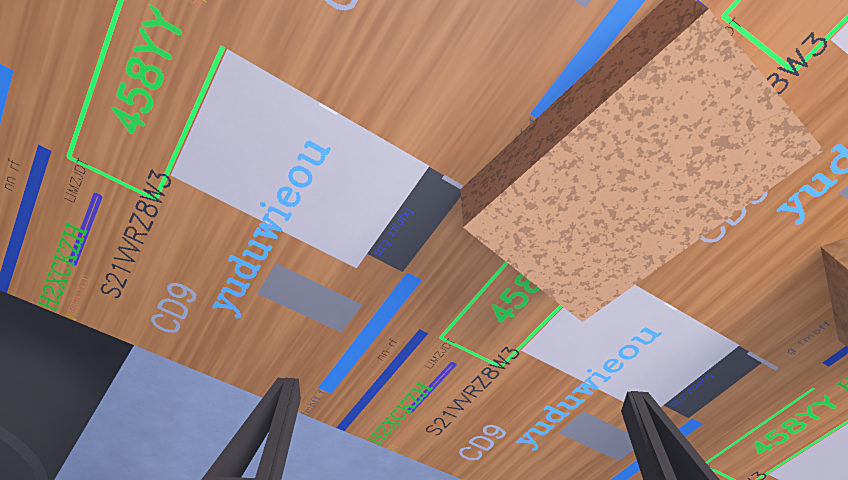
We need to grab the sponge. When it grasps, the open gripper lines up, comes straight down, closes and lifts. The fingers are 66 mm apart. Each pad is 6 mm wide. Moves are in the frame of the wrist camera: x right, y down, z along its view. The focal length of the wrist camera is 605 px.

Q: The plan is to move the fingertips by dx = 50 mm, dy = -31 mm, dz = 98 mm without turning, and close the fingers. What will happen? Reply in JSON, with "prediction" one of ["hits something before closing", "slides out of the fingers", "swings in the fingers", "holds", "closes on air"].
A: {"prediction": "slides out of the fingers"}
